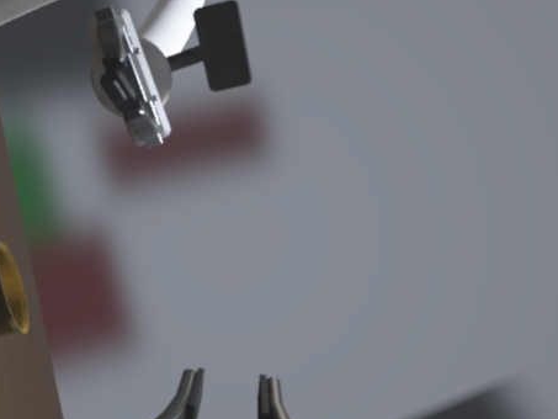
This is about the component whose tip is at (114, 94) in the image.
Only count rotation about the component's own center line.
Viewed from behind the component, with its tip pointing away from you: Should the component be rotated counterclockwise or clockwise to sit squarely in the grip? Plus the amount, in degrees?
12° counterclockwise
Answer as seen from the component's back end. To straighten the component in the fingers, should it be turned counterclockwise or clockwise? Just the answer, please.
counterclockwise
